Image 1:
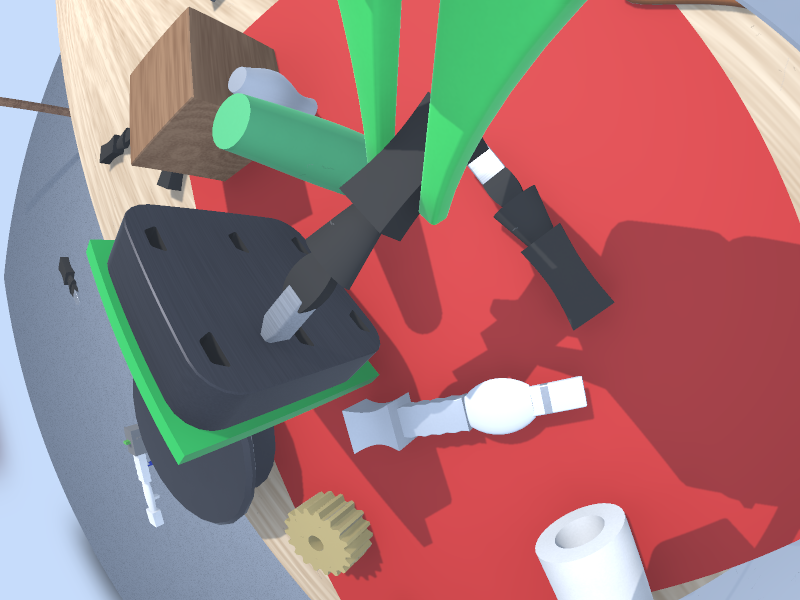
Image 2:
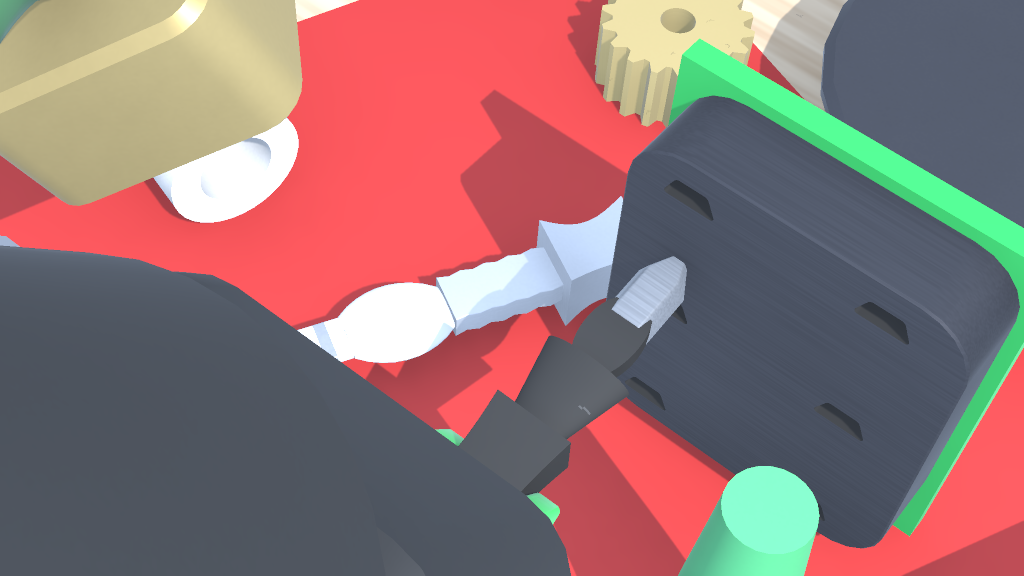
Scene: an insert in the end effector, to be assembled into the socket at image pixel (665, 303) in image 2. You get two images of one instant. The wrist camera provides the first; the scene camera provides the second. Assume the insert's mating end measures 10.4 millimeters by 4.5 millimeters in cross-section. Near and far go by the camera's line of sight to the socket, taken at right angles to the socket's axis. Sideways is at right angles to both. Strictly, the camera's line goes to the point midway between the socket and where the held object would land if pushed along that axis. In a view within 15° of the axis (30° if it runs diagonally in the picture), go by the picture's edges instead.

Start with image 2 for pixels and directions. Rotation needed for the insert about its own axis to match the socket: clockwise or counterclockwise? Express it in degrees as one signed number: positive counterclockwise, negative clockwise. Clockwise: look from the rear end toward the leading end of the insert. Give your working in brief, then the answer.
Across its leading end, its midline runs from (669, 256) to (687, 268)
Matched to the socket, that would run from (669, 256) to (687, 267)
So it's rolled about 2° clockwise
Final answer: +2
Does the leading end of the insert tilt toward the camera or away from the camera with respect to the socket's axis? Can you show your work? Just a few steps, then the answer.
Leading end at (678, 262)
50 mm back along its center line: (512, 452)
If it were straight, that would be at (510, 437)
The difference has a component of 10.8 px away from the camera
At about 2.36 px/mm, that's 10.8 / 2.36 = 4.6 mm
Its rear end leans asin(4.6 / 50) = 5° that way, so its leading end points toward the camera
Final answer: toward
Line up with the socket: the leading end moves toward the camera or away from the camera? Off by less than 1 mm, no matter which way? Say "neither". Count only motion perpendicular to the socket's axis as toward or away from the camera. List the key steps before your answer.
Image 2: leading end at (678, 262), socket at (665, 303)
Image 1: leading end at (264, 337), socket at (299, 333)
Let g be the gap along the axis, d the offset away from image 2's camera, and s the offset to the right in image 2
s ≈ -3.7 mm
In image 2 it looks -7.2 mm out along the axis: 0.85 g + 0.53 d = -7.2
In image 1 it looks -6.7 mm across the axis (right is positive): 0.68 d - 0.73 s = -6.7
Solving: g = 0.1 mm, d = -13.8 mm
Final answer: away
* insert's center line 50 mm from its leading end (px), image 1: (386, 196)
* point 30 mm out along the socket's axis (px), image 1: (359, 261)
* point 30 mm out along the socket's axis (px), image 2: (572, 402)
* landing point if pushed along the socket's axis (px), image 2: (679, 261)
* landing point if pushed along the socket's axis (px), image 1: (264, 337)
